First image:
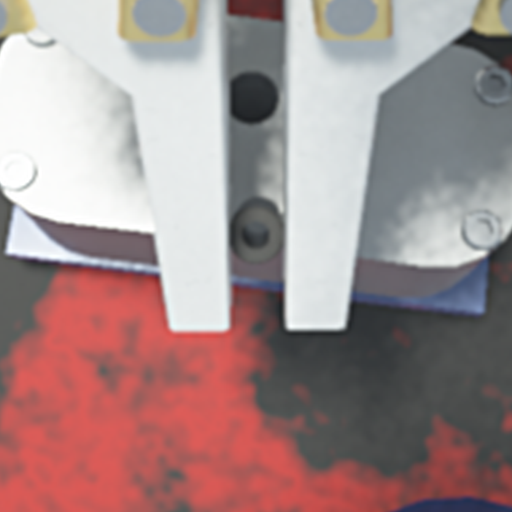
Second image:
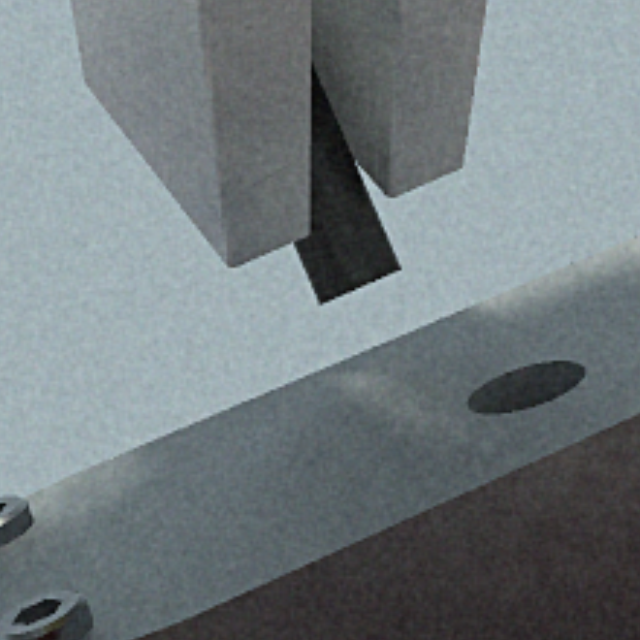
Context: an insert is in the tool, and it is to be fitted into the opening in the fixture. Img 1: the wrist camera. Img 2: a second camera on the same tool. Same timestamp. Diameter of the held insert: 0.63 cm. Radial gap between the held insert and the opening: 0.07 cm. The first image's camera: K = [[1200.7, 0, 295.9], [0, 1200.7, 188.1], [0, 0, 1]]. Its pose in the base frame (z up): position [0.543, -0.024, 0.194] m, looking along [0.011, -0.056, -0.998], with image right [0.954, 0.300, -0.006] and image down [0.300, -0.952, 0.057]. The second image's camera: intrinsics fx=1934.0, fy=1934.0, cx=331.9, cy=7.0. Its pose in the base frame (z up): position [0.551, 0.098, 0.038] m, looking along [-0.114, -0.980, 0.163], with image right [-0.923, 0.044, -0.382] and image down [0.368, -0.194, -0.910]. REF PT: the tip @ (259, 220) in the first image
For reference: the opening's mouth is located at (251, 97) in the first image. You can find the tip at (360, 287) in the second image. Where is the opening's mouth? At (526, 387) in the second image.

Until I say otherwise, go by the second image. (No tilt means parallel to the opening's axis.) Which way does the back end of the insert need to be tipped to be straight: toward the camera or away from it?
The back end needs to be tipped toward the camera.

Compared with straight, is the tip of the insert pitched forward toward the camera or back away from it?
The tip is pitched forward toward the camera.

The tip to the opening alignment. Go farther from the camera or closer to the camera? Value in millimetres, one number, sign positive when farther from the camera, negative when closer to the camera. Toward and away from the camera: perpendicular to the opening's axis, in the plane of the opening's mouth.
-16.0

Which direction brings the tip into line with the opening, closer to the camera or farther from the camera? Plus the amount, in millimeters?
16.0 mm closer

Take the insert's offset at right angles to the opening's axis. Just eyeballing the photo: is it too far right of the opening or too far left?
It's too far left.
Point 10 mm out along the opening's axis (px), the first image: (251, 73)
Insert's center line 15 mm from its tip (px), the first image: (257, 230)
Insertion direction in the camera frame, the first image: [-0.03, 0.23, 0.97]
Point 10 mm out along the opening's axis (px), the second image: (478, 236)
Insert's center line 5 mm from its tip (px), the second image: (332, 221)
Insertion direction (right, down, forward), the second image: [0.31, 0.94, 0.12]
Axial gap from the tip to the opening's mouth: 5.0 mm
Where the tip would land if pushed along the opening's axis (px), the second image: (382, 353)
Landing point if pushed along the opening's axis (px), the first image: (259, 228)

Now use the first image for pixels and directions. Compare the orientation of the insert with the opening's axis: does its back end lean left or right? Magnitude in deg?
1° left

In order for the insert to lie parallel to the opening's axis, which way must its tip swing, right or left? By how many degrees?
1° left
